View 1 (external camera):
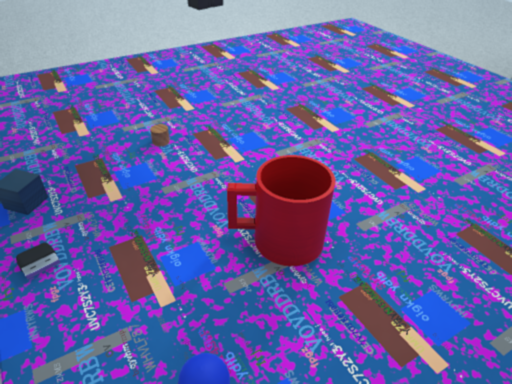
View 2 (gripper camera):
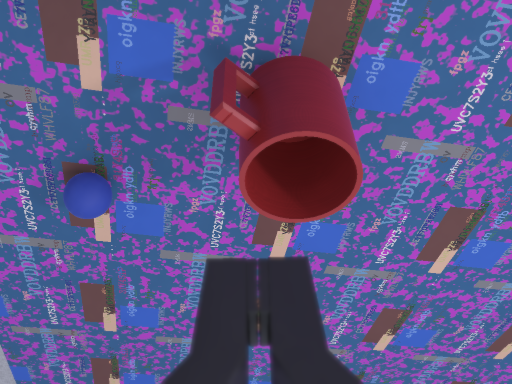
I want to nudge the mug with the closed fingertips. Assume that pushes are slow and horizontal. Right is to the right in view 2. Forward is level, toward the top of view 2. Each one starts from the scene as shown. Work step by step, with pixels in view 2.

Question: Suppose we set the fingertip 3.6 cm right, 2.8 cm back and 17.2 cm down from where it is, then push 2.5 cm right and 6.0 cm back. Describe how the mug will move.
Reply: Center of mass: (288, 127)
Path: (316, 50) to (347, 136)
Looking along the push, its line passes 3.5 cm left of the center of mass.
Pushing on the left turns it clockwise.
Answer: It slides, and turns clockwise by about 35° (seen from above).

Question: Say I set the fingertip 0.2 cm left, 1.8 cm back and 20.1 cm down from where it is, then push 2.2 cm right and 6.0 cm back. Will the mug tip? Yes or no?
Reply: Center of mass: (288, 127)
Path: (247, 11) to (281, 98)
The push is 1.8 cm up, and the edge of the base is 4.2 cm past the center of mass.
Tipping takes table friction over about 2.3, and most tables have less.
Answer: No
